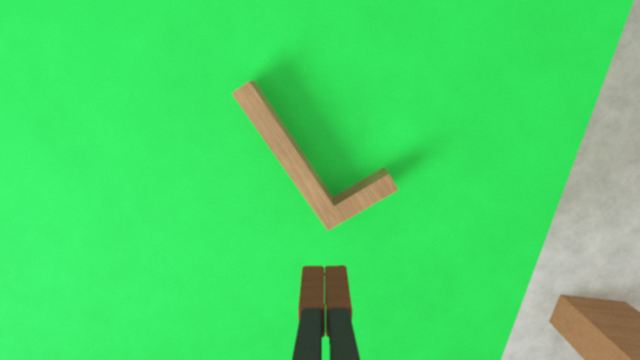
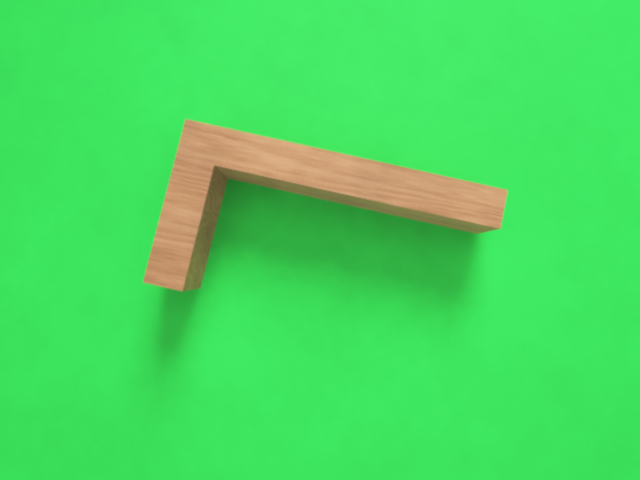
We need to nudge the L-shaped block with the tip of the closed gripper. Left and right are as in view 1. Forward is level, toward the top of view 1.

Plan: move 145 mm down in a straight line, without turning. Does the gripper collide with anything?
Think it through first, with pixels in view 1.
Path of the gripper's tip: (324, 278) to (322, 180)
Height above the table: 179 mm to 34 mm
Nothing is in the way.
Answer: No
